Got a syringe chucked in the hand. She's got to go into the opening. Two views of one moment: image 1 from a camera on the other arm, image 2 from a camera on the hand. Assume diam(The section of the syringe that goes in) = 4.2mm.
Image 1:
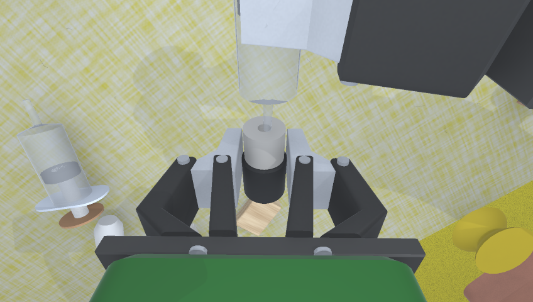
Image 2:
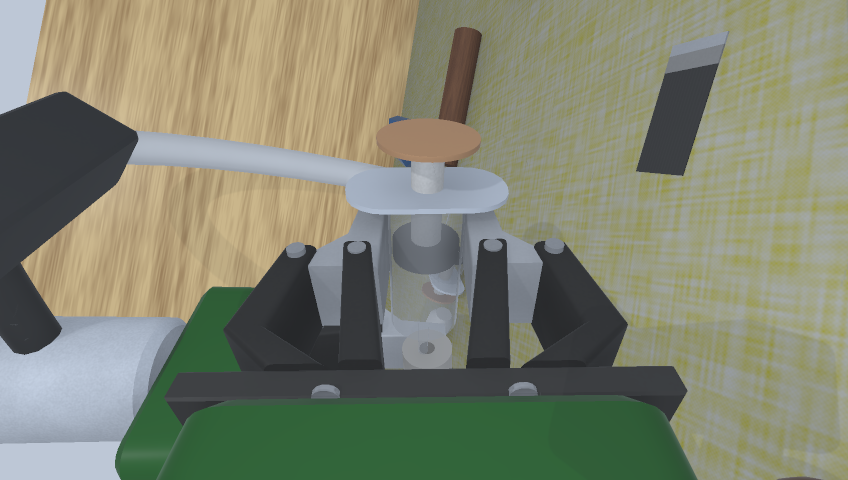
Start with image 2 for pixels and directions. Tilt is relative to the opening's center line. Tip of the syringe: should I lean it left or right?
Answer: Right.
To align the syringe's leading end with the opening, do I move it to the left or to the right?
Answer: right
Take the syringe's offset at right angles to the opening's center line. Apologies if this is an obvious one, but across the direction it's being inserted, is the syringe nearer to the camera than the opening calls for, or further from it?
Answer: nearer
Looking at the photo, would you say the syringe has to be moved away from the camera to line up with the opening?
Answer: Yes
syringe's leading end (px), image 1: (267,129)
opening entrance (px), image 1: (264,127)
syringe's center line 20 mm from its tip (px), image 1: (268,87)
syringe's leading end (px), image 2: (422,350)
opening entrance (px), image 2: (427,347)
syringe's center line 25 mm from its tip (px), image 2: (424,302)
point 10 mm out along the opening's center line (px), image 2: (426,329)
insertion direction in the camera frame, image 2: [0.02, 0.82, 0.57]
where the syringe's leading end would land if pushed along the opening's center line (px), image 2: (422,351)
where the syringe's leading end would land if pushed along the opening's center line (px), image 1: (267,130)
